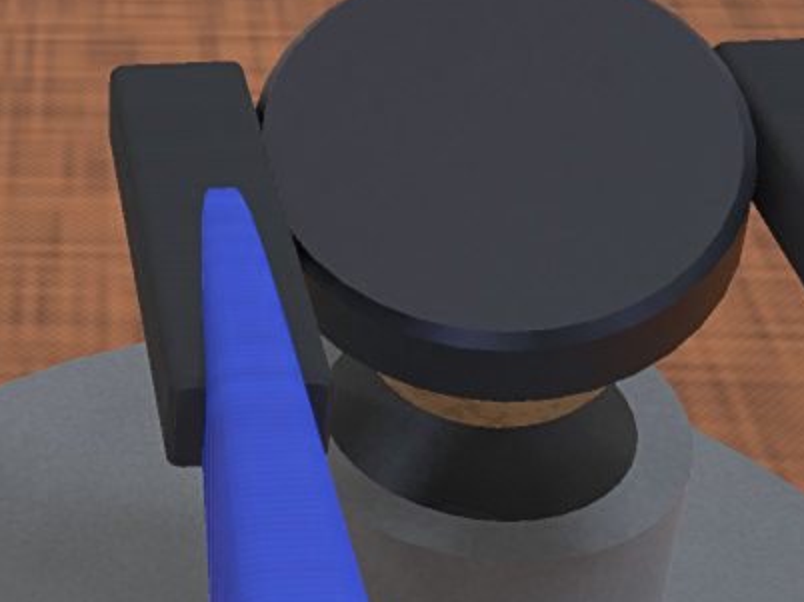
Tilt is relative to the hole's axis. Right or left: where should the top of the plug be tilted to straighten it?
right

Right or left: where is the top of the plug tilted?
left

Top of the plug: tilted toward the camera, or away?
Toward
